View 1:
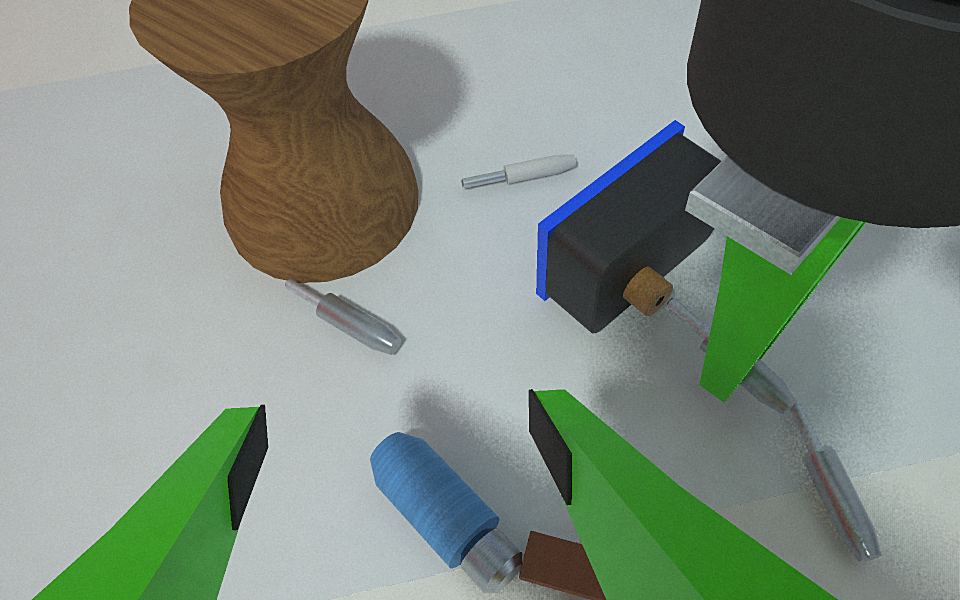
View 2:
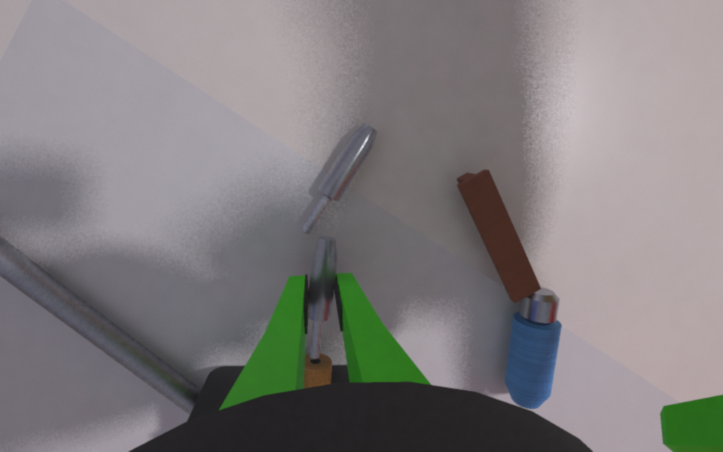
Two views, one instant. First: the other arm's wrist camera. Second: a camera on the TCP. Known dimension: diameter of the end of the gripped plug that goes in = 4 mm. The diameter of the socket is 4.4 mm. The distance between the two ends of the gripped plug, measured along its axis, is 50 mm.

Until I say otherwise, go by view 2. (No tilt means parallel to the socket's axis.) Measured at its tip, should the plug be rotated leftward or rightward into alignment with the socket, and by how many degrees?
Rightward, 3°
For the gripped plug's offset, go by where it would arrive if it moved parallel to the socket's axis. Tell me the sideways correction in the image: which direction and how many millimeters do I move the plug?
Right, 0.7 mm
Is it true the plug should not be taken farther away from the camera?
No
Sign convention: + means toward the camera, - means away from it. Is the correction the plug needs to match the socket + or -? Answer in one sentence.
The correction is -.
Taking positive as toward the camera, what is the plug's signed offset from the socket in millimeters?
+2.5 mm
